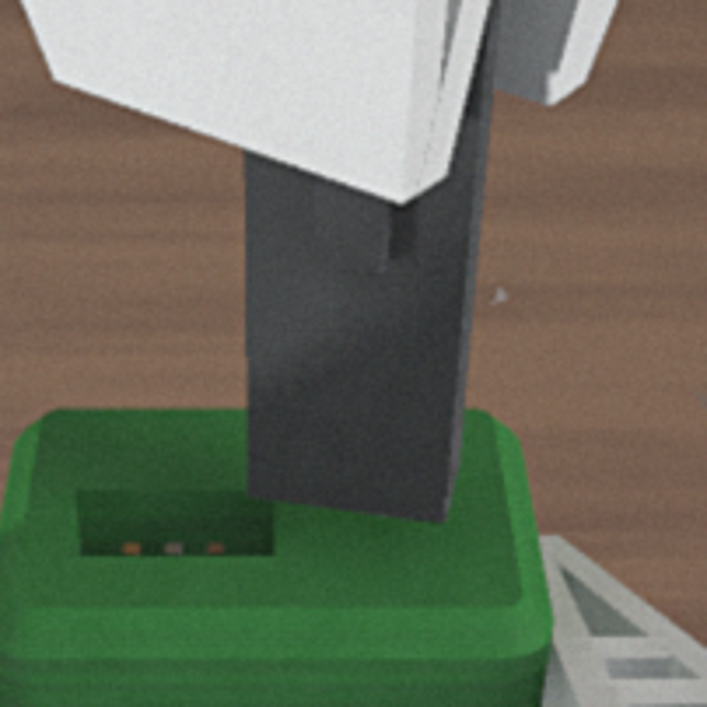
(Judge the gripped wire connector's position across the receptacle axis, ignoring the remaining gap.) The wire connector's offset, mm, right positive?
8.5 mm

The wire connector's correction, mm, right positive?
-8.5 mm

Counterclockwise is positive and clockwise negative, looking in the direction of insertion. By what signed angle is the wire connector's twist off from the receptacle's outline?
-13°

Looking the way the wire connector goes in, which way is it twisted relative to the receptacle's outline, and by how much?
Clockwise, 13°

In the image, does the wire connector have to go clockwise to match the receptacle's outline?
No.

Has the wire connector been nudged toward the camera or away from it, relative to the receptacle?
Toward it
